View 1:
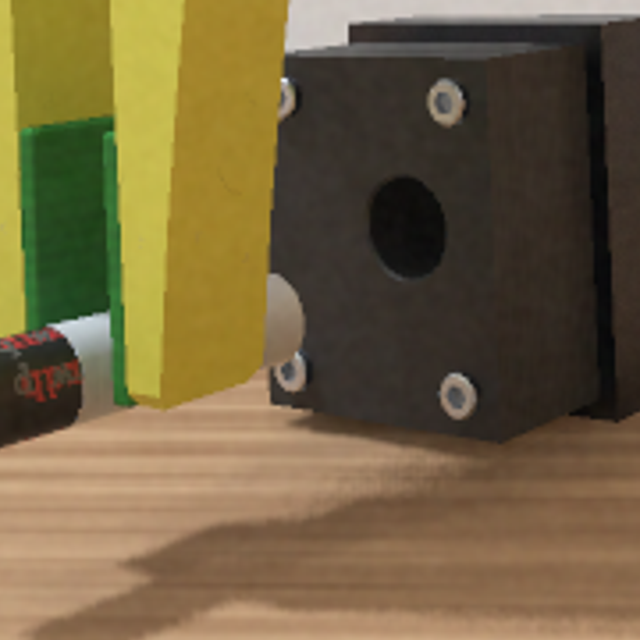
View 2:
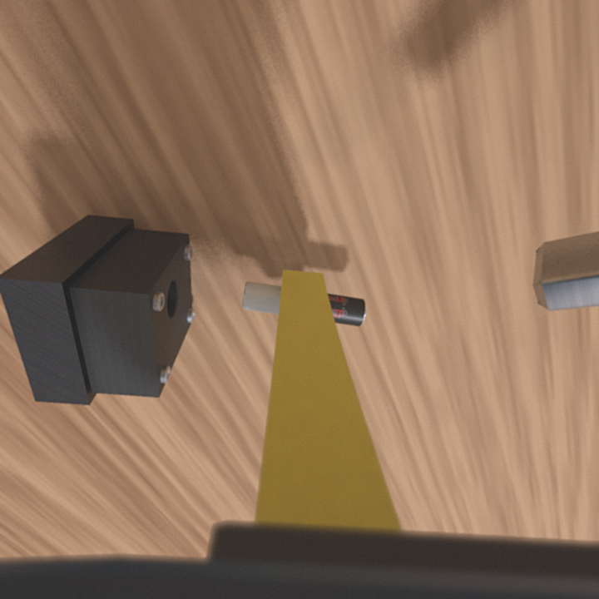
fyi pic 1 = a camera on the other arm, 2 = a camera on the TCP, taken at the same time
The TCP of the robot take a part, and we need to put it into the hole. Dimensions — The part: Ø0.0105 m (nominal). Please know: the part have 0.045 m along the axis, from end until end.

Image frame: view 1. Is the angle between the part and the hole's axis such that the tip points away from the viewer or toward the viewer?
Toward
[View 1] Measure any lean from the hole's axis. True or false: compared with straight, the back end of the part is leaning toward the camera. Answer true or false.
false
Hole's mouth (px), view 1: (404,228)
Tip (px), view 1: (275,317)
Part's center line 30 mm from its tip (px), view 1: (51,378)
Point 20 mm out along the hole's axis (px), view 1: (294,257)
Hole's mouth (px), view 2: (173,298)
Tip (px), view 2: (244,294)
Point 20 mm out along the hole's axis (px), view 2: (230,303)
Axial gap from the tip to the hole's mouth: 23.8 mm
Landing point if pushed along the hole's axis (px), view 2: (177,289)
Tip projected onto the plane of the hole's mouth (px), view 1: (408,277)
